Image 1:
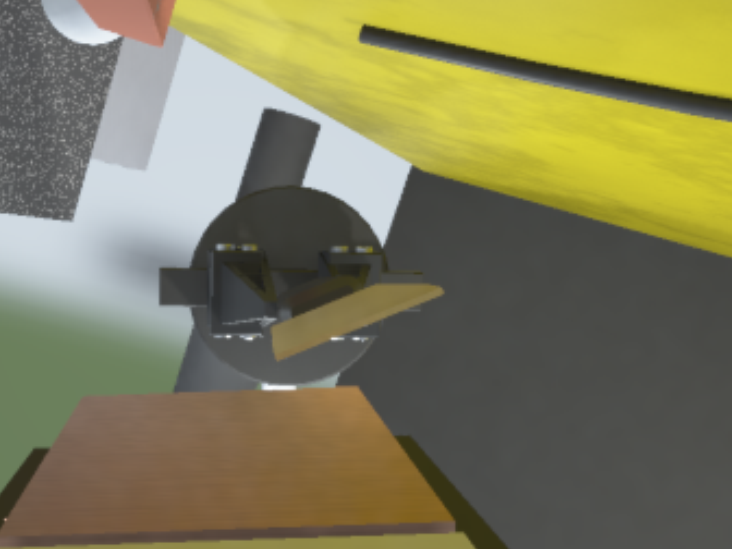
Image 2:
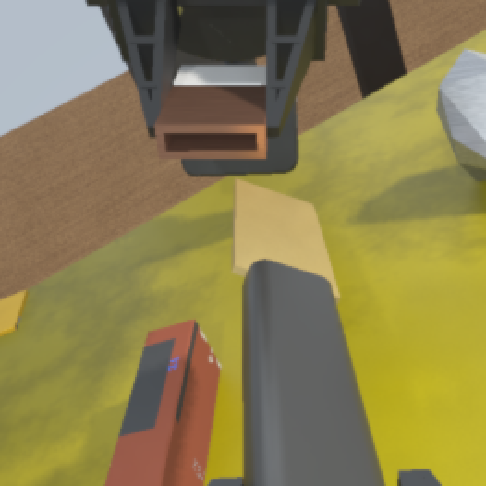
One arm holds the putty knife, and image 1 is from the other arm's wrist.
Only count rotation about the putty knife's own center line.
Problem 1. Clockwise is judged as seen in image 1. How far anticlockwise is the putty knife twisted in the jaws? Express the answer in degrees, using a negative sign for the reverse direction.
23
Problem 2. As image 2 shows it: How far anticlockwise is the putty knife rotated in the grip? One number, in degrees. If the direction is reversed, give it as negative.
-23
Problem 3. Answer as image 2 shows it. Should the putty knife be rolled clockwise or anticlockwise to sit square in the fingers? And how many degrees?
23 degrees anticlockwise
